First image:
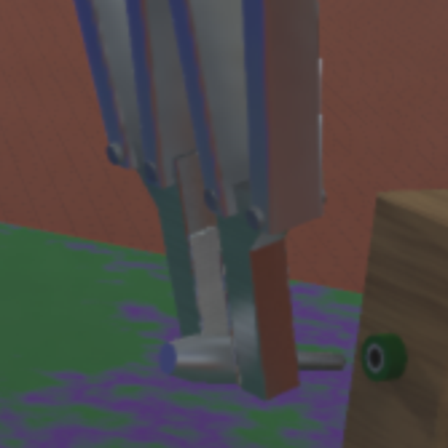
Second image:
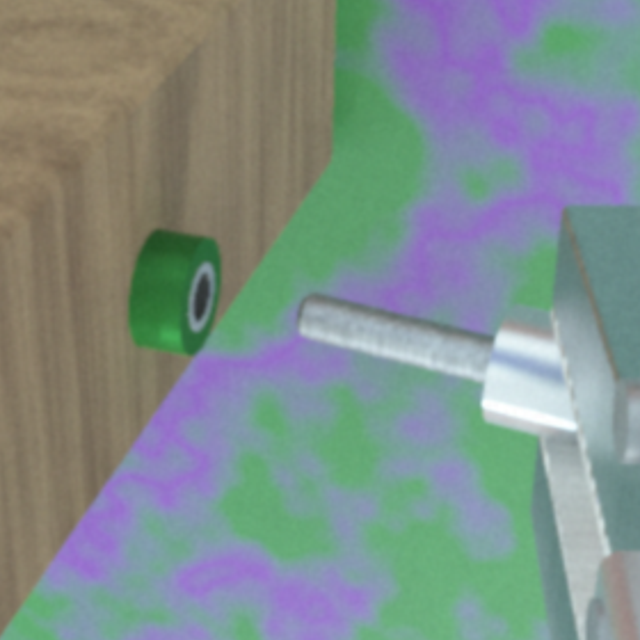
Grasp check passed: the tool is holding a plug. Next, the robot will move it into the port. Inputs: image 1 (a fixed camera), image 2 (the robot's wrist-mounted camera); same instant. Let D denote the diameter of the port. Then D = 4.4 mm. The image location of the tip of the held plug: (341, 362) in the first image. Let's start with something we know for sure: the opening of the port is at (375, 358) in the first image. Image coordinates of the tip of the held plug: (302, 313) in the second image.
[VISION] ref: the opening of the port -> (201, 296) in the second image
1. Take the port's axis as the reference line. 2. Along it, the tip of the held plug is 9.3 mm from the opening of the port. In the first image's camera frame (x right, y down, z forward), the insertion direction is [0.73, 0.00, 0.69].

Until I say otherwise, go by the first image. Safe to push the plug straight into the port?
Not yet. Swing the plug's back end 5° down in the image, pivoting on its tip. Then push it straight in.
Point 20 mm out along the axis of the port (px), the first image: (301, 365)
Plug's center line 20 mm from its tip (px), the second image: (525, 368)
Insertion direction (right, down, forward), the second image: [-0.95, -0.17, 0.26]
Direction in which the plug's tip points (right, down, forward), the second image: [-0.92, -0.24, 0.32]
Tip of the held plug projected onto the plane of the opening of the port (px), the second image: (201, 295)
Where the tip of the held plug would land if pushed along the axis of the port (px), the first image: (375, 358)

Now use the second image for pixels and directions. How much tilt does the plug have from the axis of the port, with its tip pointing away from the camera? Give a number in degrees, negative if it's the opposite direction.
+4

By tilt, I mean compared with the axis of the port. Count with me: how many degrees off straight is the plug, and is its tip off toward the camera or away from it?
4 degrees, away from the camera.
